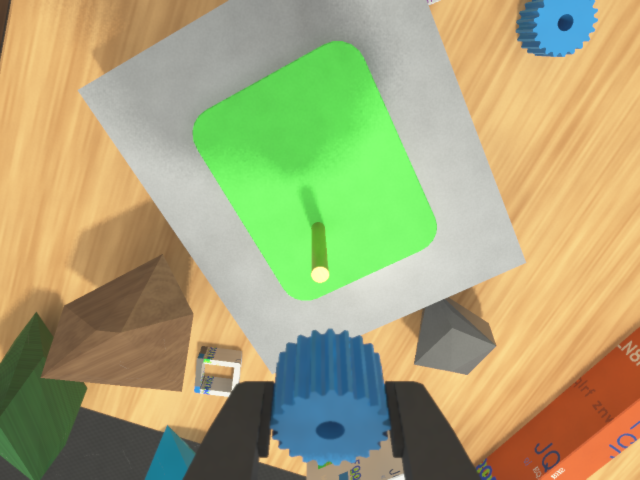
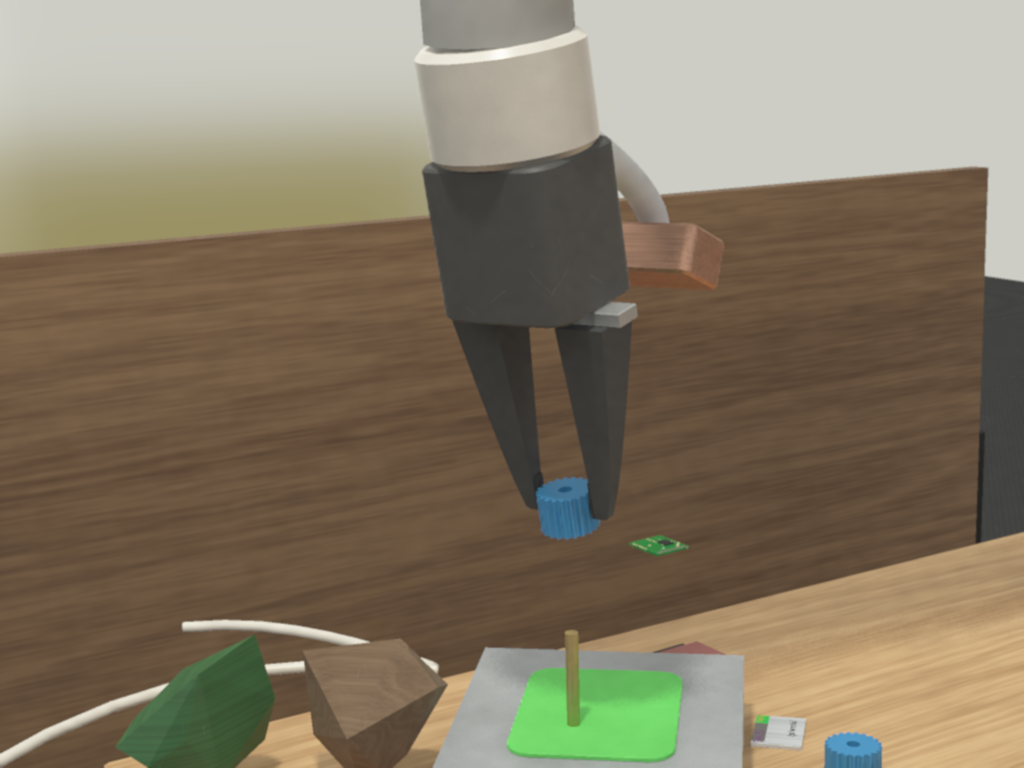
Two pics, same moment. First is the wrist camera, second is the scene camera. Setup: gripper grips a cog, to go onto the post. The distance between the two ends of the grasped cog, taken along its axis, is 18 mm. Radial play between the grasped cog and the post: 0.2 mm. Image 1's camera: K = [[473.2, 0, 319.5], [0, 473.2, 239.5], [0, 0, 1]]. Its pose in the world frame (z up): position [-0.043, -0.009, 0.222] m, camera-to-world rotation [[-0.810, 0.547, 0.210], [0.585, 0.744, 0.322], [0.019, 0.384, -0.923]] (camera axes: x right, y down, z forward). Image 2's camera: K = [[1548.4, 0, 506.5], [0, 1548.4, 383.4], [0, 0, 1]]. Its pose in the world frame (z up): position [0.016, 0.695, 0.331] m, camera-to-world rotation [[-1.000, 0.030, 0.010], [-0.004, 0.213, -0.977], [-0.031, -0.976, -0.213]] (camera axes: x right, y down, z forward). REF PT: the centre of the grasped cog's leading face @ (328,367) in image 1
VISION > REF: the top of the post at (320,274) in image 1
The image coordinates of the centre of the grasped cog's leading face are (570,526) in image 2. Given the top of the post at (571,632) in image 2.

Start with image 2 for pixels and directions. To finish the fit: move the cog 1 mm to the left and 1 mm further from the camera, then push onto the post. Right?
No. Swing the cog's rear end 6.4° to the right and 7.6° further from the camera, pivoting on its leading end. Then make that move, and guide it straight on.
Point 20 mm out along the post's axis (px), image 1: (321,304)
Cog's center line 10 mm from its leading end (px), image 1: (329,401)
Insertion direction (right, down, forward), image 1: [-0.02, -0.38, 0.92]
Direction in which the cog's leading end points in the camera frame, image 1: [0.00, -0.54, 0.84]
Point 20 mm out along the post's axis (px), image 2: (570,589)
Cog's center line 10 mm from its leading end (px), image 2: (567,505)
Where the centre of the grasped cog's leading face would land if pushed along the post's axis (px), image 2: (573,633)
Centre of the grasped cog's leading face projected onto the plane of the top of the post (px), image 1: (323,275)
